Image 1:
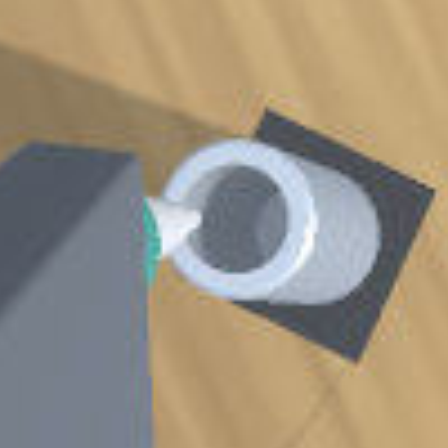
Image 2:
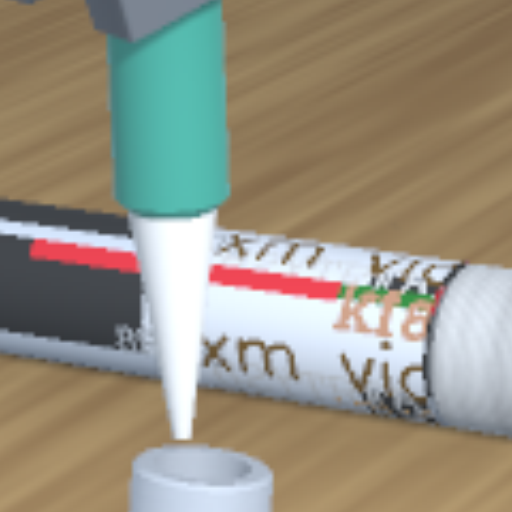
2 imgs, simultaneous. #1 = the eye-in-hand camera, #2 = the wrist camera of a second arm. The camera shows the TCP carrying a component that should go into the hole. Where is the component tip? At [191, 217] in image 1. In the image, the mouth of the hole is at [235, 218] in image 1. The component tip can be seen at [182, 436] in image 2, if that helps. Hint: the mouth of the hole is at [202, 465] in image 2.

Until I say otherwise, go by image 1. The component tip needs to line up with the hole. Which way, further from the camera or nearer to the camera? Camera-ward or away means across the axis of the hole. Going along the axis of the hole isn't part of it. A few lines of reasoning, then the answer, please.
Image 1: leading end at [191, 217], hole at [235, 218]
Image 2: leading end at [182, 436], hole at [202, 465]
Let g be the gap along the axis, d the offset away from image 1's camera, and s the offset downward in image 1
s ≈ 0.6 mm
In image 1 it looks 3.0 mm out along the axis: 0.28 g + 0.96 d - 0.01 s = 3.0
In image 2 it looks 2.1 mm out along the axis: 0.96 g + 0.25 d - 0.15 s = 2.1
Solving: g = 1.6 mm, d = 2.7 mm
Answer: nearer
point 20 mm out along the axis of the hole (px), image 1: [143, 198]
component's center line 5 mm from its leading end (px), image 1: [168, 223]
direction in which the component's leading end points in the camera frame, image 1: [0.08, -0.19, 0.98]
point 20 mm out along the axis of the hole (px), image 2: [219, 225]
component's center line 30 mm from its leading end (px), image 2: [166, 83]
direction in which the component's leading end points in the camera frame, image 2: [0.08, 0.97, 0.22]
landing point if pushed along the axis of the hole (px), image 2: [180, 455]
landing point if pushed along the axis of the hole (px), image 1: [197, 219]
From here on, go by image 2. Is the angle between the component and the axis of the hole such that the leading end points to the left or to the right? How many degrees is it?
right, 6°
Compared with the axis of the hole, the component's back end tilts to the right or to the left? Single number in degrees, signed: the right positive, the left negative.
-6
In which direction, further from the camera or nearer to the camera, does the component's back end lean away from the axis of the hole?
nearer
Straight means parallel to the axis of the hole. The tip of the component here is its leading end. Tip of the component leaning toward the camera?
No
